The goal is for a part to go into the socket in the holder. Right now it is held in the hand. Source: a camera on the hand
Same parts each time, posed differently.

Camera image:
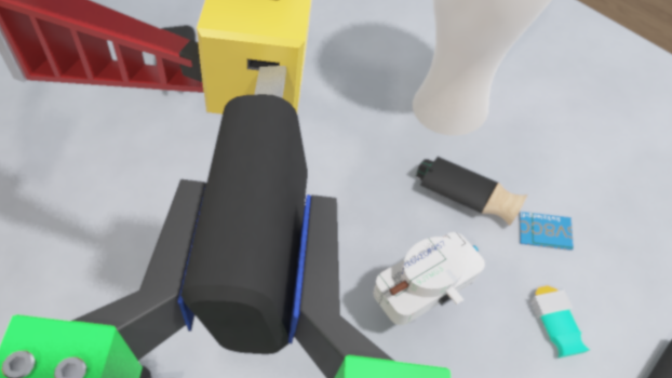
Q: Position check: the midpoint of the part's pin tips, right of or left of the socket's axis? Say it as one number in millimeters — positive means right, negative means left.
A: 4
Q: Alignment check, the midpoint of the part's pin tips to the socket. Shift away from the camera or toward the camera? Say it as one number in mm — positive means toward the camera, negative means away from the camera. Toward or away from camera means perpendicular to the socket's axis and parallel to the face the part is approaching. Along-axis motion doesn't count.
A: -1
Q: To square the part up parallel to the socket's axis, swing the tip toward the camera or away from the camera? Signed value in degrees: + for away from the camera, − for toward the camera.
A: 1
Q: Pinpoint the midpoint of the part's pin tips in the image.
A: (277, 88)
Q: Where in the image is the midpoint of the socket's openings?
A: (262, 86)
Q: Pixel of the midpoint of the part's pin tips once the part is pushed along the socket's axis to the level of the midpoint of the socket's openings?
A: (277, 87)
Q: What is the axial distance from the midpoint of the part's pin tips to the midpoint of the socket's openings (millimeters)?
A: 0 mm

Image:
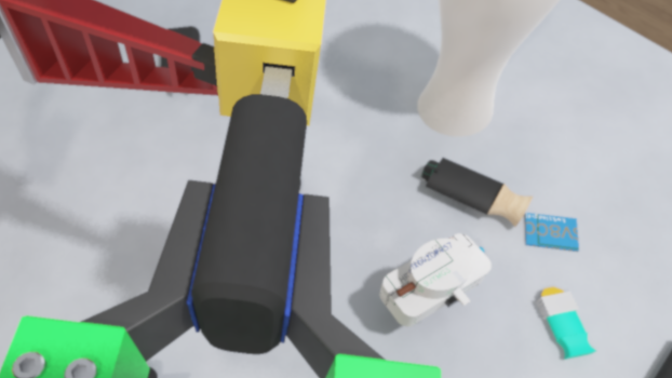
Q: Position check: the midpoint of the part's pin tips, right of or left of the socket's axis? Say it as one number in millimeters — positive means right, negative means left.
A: 0
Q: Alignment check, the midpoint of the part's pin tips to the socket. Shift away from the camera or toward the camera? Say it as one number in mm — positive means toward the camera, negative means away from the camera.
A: 0
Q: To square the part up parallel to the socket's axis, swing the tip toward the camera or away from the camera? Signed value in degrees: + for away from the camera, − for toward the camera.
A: 0
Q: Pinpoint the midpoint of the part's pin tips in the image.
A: (277, 90)
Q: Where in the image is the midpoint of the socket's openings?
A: (277, 90)
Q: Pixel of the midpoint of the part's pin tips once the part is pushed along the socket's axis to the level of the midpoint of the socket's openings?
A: (277, 90)
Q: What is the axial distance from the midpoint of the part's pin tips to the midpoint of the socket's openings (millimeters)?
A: 0 mm

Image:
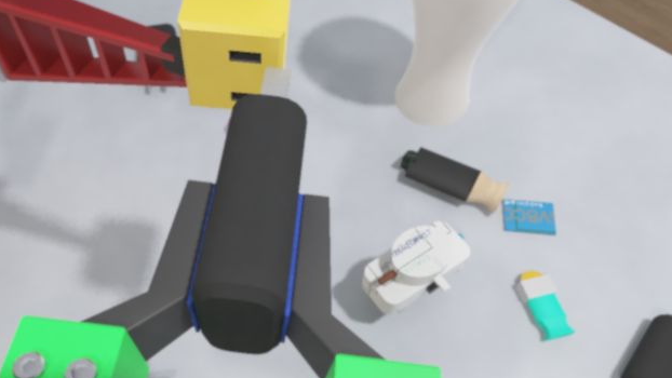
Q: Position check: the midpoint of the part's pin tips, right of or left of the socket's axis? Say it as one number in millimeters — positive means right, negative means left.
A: 8
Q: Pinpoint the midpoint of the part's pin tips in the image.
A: (277, 90)
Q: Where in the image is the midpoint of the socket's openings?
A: (245, 78)
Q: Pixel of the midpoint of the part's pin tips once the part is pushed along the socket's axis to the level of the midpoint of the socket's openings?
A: (278, 82)
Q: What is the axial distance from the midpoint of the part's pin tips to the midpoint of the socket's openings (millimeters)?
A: 3 mm

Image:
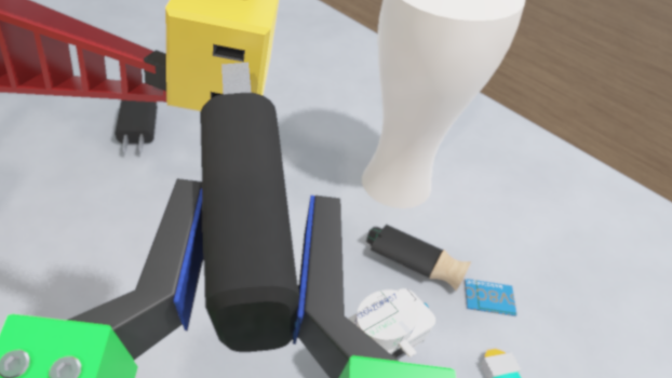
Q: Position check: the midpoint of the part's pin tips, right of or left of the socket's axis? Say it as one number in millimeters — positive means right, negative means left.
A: 3
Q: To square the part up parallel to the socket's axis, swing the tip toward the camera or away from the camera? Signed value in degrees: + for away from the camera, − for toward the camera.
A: 10
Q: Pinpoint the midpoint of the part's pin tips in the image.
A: (237, 85)
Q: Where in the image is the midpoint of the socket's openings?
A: (226, 77)
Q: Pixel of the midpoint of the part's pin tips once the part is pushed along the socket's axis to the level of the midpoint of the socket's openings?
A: (239, 79)
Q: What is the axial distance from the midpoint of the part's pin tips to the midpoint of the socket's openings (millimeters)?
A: 3 mm

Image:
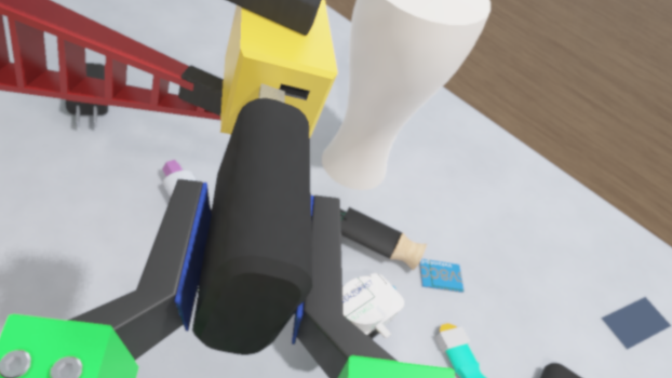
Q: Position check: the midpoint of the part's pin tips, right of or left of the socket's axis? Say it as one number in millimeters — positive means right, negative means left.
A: -6
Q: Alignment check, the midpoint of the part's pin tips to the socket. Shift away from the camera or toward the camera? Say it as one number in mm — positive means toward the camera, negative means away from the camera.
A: -2
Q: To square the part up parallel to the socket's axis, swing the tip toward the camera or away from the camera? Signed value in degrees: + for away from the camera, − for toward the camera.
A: -2
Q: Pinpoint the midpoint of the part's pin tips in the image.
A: (264, 109)
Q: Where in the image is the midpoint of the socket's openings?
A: (286, 112)
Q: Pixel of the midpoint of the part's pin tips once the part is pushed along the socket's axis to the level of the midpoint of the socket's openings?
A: (264, 108)
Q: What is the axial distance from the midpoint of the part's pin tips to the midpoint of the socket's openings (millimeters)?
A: 0 mm

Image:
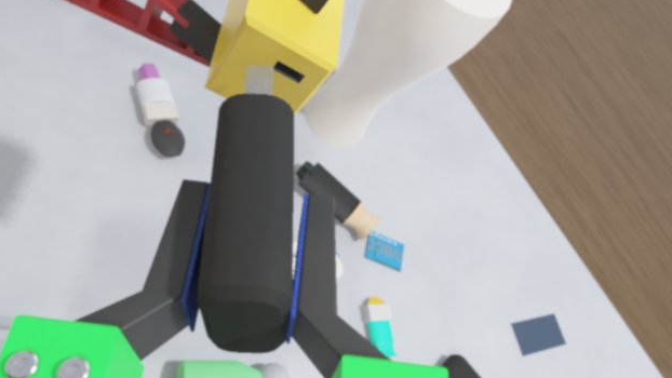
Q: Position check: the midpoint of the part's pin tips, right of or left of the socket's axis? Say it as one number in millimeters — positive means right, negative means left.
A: -4
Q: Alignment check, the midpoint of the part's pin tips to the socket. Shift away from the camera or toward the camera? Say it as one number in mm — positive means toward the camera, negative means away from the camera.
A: -1
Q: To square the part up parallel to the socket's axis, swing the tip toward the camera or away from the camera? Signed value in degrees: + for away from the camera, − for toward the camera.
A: -2
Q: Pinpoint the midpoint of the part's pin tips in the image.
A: (260, 88)
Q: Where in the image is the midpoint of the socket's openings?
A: (276, 88)
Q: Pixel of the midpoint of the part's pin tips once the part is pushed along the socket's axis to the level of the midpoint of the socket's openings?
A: (261, 80)
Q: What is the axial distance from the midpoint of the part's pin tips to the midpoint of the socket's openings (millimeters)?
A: 3 mm

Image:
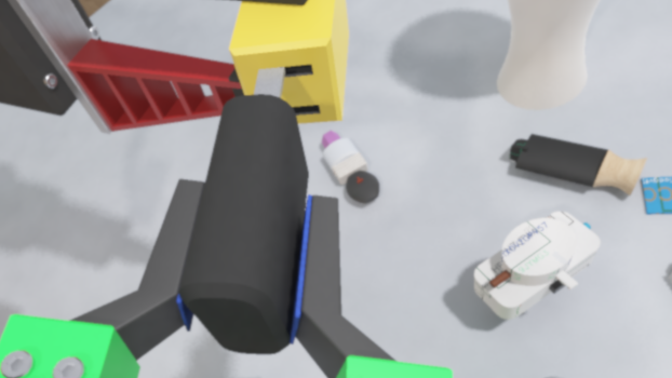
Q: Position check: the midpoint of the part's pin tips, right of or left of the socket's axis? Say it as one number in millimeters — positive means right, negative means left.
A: -6
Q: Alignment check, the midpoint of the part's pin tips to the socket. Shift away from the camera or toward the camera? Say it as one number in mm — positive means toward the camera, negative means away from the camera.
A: -1
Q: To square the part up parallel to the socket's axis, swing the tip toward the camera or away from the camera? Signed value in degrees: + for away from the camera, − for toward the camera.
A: 0
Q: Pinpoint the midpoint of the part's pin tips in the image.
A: (277, 90)
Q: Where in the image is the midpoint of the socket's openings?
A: (301, 91)
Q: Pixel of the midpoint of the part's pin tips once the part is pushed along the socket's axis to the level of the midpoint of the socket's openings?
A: (278, 83)
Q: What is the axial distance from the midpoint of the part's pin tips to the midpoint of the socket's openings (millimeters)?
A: 3 mm

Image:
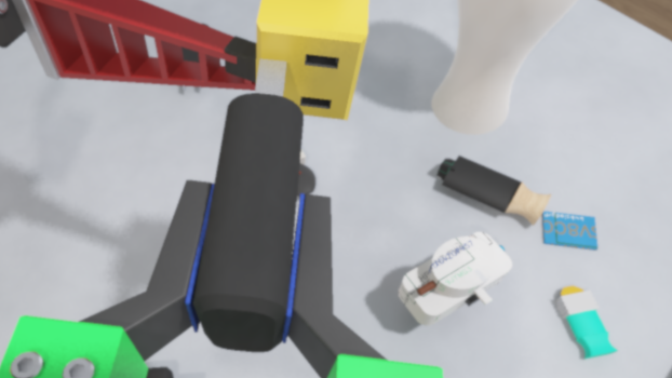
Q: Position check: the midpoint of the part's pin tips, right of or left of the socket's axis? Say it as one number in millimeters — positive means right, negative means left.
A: -11
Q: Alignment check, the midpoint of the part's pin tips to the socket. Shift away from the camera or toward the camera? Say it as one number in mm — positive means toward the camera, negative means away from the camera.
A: 1
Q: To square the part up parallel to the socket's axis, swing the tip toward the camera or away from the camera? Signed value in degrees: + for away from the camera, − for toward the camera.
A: 4
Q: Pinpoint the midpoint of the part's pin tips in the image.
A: (272, 81)
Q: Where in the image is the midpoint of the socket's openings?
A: (318, 83)
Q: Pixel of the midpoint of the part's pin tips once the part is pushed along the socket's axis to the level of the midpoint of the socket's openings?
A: (272, 79)
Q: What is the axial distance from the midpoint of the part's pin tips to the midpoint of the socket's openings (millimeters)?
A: 1 mm
